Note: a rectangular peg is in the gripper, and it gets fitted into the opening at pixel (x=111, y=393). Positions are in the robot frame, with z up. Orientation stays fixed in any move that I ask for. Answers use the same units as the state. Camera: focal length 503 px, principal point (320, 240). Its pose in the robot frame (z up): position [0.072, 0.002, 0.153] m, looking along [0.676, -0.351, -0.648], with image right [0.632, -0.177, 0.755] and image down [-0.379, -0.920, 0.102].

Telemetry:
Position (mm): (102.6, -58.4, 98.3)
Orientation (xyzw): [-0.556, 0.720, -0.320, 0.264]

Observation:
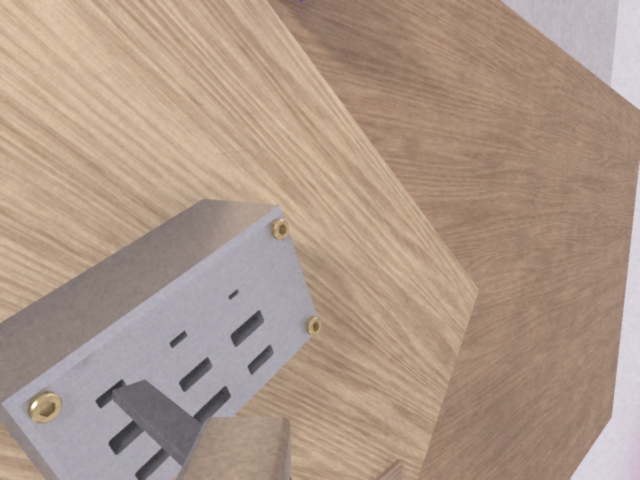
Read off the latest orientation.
[-0.556, 0.720, -0.320, 0.264]
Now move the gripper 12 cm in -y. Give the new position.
(102.6, -178.4, 98.3)
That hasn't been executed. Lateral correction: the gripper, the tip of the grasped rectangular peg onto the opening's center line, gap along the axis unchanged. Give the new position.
(103.2, -64.8, 98.3)
